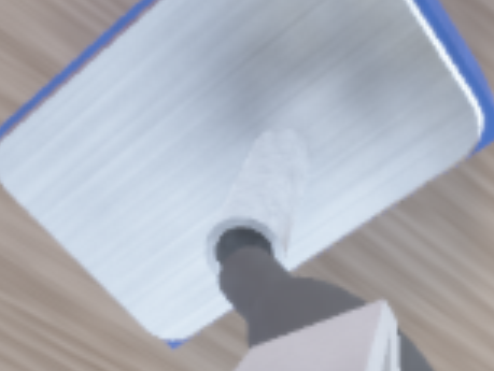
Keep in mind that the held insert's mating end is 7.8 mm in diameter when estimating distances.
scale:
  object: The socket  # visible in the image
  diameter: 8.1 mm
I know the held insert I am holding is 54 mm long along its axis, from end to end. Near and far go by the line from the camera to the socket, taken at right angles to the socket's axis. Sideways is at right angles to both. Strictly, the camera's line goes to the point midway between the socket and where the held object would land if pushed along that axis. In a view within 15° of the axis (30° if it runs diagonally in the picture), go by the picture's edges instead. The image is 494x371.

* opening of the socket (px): [244, 254]
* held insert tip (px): [246, 274]
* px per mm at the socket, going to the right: 7.3
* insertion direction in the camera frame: [0.06, -0.52, 0.85]
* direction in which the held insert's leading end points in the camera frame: [-0.47, -0.43, 0.77]
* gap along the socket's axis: 9 mm
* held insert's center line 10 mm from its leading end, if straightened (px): [231, 315]
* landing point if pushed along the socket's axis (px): [257, 244]

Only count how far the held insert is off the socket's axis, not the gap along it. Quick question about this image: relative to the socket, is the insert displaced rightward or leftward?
It's displaced rightward.

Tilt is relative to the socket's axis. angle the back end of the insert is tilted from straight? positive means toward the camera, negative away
+15°

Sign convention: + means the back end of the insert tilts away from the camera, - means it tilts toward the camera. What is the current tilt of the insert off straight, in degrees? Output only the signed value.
-15

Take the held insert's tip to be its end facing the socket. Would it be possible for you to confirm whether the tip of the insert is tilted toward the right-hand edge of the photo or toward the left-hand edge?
It is tilted toward the left-hand edge.

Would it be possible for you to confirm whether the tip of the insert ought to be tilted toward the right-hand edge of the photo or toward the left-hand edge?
It ought to be tilted toward the right-hand edge.

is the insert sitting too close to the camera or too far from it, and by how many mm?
too close to the camera, 2 mm

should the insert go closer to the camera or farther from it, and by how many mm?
farther from the camera, 2 mm
